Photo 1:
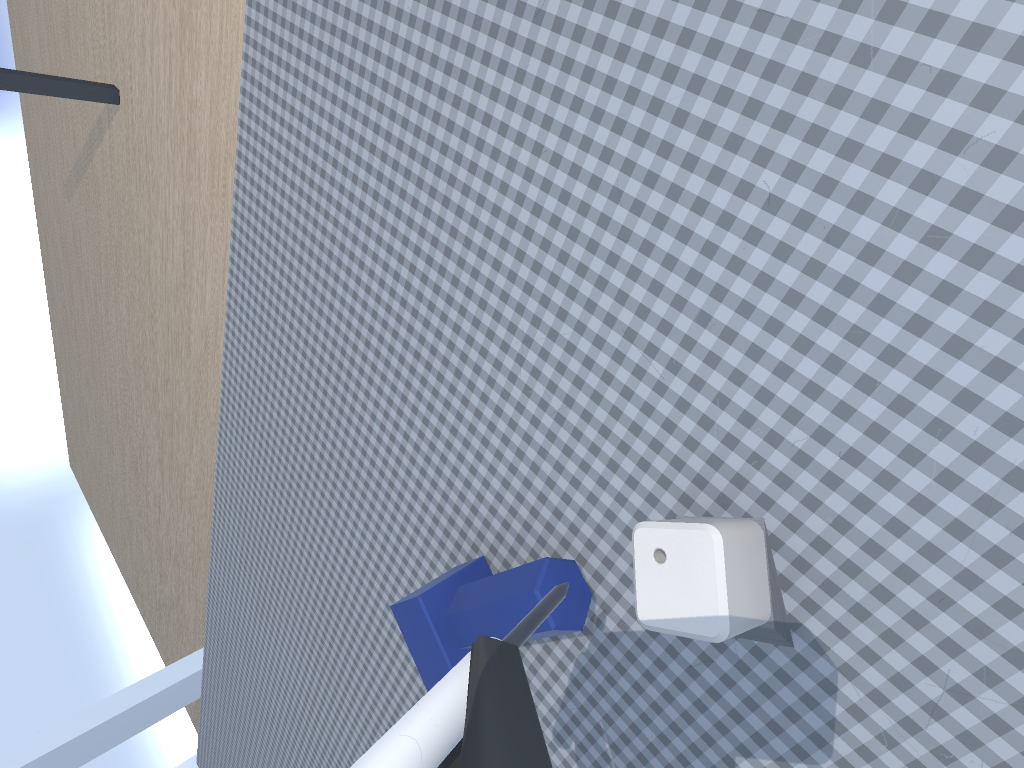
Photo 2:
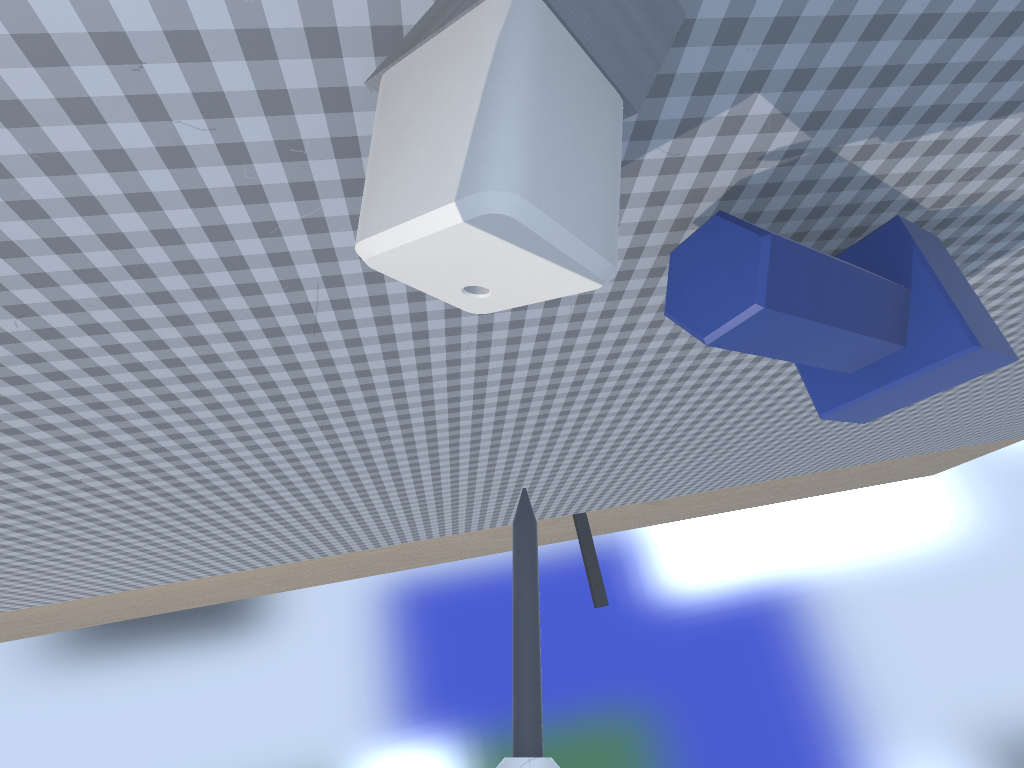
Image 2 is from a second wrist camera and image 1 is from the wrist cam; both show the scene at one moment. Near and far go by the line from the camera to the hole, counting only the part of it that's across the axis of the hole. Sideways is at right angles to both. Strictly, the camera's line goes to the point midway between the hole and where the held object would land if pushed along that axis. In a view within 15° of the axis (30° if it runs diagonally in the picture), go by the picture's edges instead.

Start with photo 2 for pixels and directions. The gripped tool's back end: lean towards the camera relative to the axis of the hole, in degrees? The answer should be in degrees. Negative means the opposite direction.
21
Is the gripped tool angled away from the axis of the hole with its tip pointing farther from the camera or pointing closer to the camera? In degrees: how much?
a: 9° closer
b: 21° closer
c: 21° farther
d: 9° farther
c
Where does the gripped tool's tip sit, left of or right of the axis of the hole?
Right
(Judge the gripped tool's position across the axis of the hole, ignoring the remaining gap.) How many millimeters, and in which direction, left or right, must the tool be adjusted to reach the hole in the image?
9.9 mm, left
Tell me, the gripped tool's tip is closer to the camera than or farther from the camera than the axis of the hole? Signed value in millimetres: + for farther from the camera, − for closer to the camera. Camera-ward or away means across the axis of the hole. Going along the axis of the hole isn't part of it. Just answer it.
3.8
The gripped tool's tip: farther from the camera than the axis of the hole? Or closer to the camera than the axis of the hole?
Farther
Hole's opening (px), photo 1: (659, 556)
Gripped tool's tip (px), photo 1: (568, 582)
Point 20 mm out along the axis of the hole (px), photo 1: (618, 562)
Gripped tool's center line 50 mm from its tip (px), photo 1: (456, 701)
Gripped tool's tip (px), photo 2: (524, 488)
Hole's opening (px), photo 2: (476, 292)
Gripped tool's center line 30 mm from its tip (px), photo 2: (527, 718)
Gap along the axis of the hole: 29.5 mm
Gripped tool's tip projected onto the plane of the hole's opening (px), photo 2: (537, 306)
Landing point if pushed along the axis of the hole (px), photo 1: (631, 571)
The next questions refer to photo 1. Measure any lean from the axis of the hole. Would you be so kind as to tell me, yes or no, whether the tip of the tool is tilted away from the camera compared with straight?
Yes
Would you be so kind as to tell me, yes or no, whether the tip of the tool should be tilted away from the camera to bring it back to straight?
No
